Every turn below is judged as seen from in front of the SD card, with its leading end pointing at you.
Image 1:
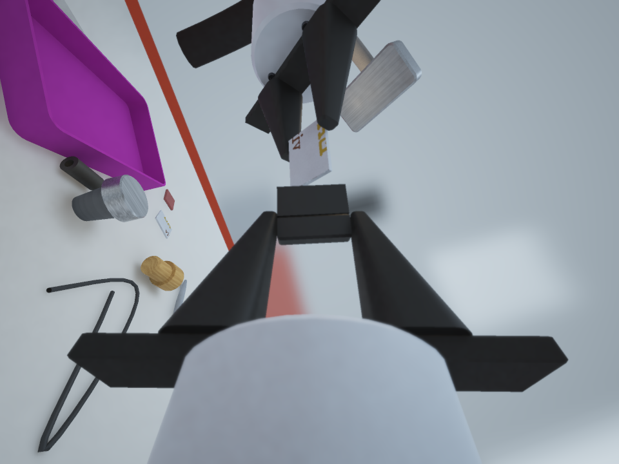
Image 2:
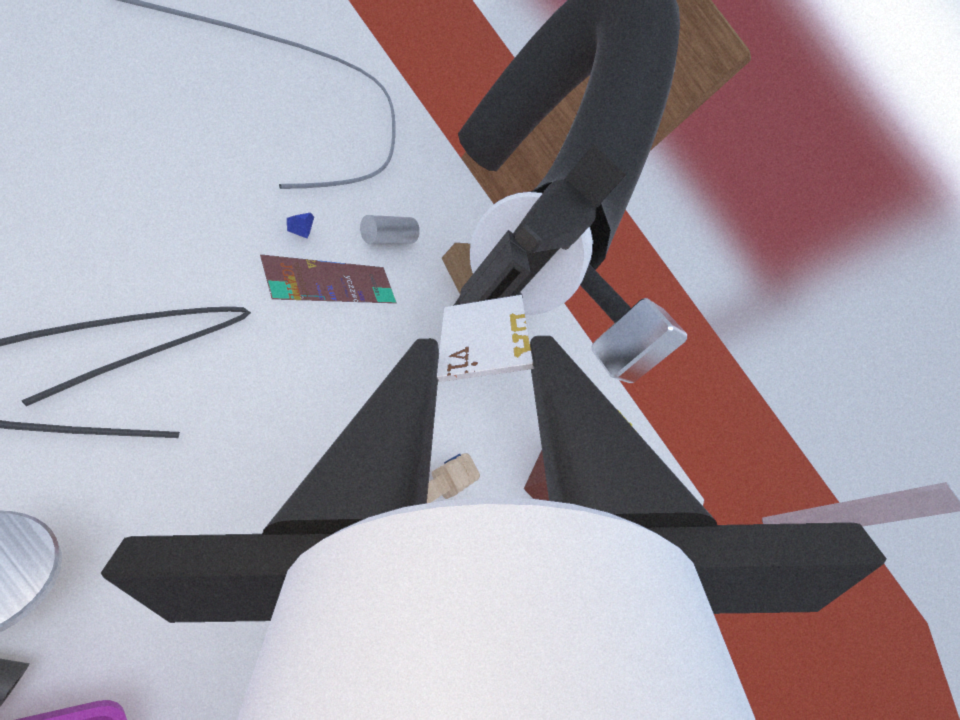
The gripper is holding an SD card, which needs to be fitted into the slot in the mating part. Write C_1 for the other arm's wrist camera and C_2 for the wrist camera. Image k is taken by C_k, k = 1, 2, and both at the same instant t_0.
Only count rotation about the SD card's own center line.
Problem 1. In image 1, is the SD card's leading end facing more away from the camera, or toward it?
toward
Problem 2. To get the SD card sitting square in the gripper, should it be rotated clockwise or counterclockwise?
counterclockwise
